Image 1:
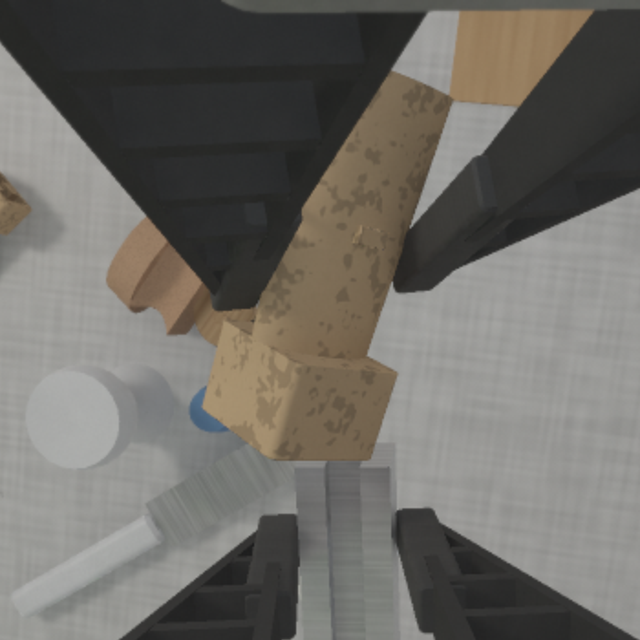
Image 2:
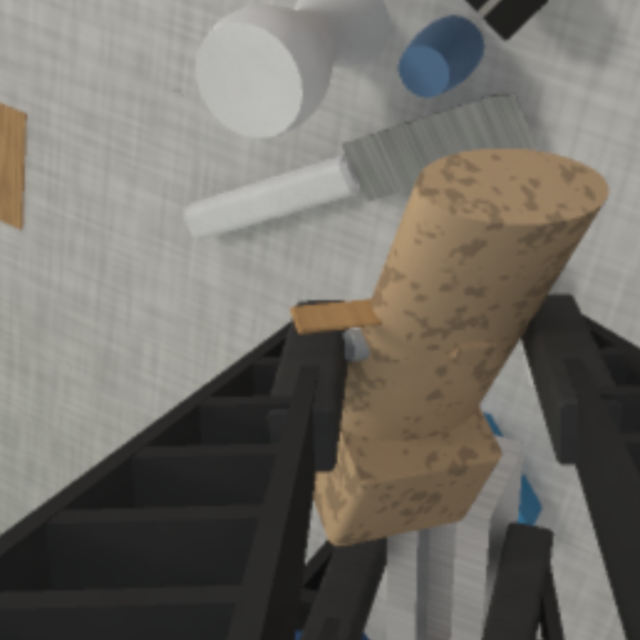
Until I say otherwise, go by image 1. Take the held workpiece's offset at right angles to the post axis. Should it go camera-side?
No.
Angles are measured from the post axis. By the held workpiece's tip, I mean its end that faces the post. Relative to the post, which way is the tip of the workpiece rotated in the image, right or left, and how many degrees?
Left, 18 degrees
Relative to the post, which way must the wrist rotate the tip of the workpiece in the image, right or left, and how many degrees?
Right, 18 degrees
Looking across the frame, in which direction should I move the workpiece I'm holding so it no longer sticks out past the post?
To the right.
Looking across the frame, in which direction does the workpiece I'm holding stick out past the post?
To the left.
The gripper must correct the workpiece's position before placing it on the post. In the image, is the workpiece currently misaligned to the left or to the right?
To the left
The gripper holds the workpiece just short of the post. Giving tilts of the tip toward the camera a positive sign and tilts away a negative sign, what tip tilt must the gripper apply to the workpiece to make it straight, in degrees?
+4°
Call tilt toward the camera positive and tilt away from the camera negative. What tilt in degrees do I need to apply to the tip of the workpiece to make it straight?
+4°
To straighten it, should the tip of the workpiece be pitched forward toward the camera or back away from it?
The tip should be pitched forward toward the camera.
